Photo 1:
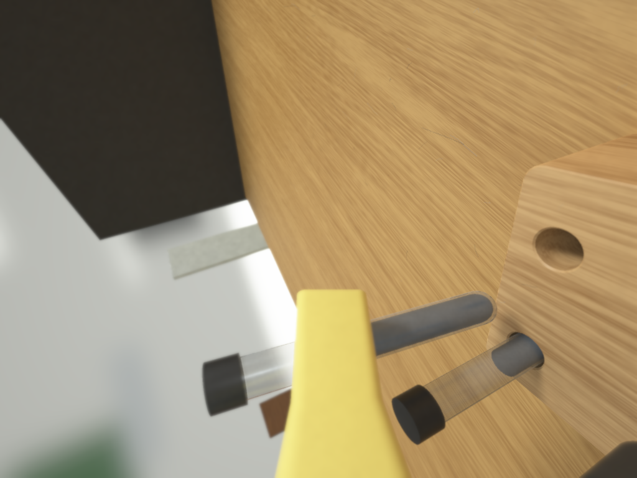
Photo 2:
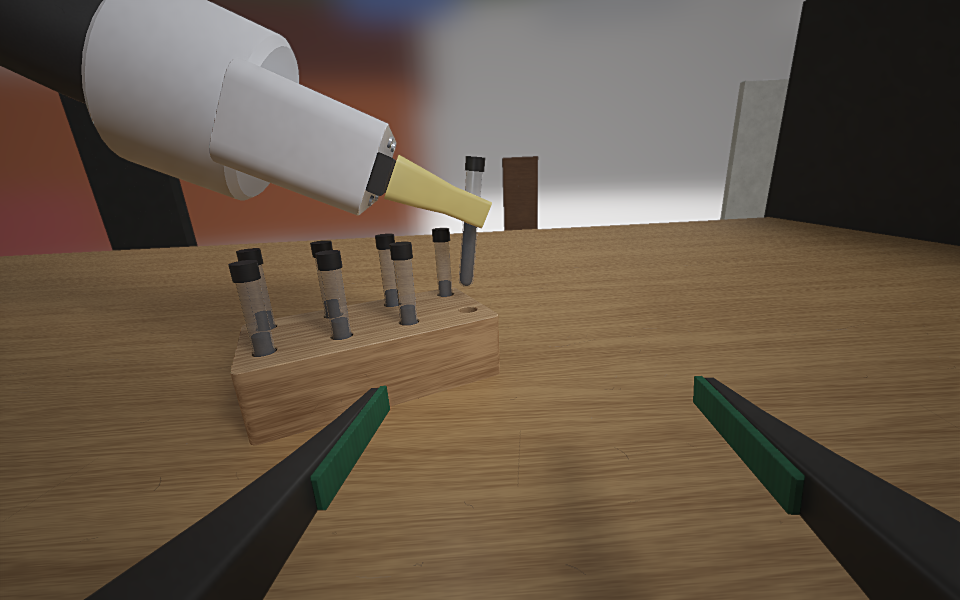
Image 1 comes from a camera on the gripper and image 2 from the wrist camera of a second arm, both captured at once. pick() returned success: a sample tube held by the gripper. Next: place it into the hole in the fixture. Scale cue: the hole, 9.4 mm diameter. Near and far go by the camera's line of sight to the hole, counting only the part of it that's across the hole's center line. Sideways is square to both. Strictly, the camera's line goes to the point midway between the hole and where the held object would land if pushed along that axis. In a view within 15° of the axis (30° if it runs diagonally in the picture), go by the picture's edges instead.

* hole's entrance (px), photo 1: (556, 250)
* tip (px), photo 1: (491, 303)
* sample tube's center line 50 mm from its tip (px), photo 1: (297, 361)
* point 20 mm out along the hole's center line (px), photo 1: (486, 283)
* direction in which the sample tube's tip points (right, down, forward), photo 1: [0.95, -0.19, 0.25]
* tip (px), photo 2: (465, 287)
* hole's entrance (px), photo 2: (467, 309)
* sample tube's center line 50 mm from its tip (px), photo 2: (472, 194)
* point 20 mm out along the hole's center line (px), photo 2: (465, 271)
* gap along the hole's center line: 6.7 mm
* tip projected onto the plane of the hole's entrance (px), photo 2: (466, 298)
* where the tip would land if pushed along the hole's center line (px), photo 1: (510, 294)
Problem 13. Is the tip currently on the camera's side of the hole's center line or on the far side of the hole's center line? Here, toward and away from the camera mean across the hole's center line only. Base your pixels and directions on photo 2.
far side
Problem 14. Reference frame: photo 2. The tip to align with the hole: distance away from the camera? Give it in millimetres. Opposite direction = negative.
-18.5
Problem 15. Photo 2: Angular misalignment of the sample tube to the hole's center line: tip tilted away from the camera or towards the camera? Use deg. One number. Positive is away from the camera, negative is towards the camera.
2
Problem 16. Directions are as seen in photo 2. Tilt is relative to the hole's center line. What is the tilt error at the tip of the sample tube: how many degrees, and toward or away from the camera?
2° away from the camera
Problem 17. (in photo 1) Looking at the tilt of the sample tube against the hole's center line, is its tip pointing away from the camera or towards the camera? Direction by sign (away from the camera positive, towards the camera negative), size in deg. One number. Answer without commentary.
0
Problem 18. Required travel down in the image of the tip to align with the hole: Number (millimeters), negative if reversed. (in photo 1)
-4.1
